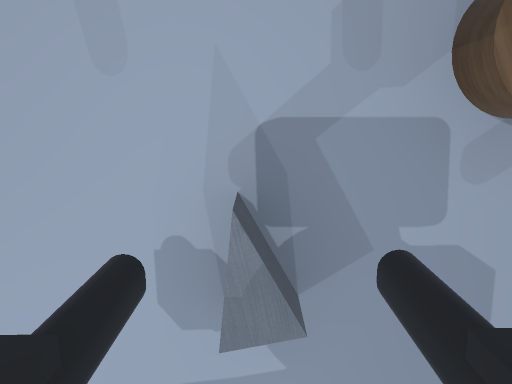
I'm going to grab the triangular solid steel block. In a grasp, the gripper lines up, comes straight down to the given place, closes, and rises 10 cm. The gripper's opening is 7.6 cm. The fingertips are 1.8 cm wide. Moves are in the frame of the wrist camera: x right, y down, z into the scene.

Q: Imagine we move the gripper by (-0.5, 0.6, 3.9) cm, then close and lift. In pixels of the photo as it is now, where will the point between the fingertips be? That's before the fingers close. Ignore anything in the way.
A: (247, 271)

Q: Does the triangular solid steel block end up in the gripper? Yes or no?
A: Yes
